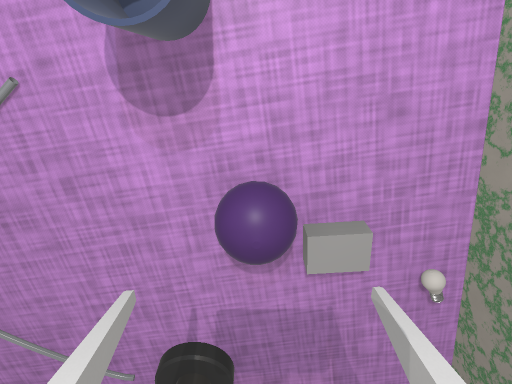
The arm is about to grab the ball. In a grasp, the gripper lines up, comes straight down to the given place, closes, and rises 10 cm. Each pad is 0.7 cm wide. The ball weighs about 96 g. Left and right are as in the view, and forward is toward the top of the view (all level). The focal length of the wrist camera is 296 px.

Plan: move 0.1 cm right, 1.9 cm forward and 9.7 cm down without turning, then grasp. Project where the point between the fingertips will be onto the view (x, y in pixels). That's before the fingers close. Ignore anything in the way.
(255, 176)

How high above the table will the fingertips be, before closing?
4.9 cm

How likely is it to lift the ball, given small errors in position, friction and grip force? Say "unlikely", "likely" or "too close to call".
unlikely
